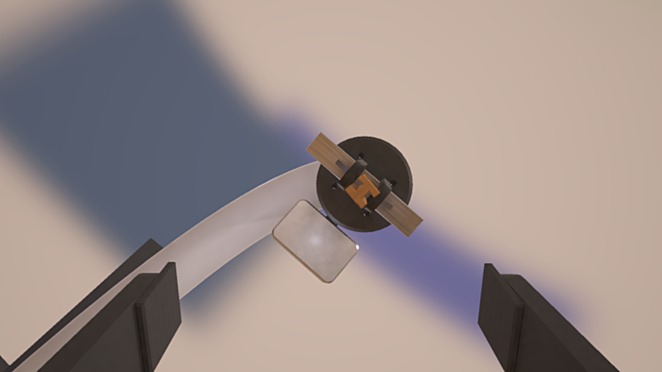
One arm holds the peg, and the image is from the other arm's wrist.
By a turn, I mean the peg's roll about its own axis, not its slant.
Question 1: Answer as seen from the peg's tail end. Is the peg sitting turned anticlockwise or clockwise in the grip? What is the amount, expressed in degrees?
anticlockwise, 9°
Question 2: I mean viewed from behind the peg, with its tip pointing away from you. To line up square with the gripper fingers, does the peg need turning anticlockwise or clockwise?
clockwise
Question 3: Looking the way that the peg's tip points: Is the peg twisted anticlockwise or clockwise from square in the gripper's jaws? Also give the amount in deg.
anticlockwise, 9°
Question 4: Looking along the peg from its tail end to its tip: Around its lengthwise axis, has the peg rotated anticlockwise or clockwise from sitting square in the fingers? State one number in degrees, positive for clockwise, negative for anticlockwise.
-9
